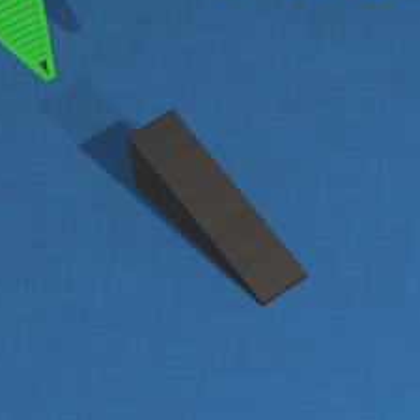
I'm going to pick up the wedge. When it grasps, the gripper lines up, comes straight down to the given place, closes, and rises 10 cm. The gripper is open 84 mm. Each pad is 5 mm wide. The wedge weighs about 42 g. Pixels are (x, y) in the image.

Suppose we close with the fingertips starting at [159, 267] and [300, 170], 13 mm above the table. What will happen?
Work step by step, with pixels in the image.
Way in: clear.
The fingers overlap it by 4 mm from their tips.
Width at the pads: 25 mm
Once gripped, the pads press on it head-on.
Weight: about 42 g
Center of mass: [199, 197], 21 mm horizontally from the middle of where it's gripped
The pads can hold that.
Answer: It's held firmly, and lifts cleanly.
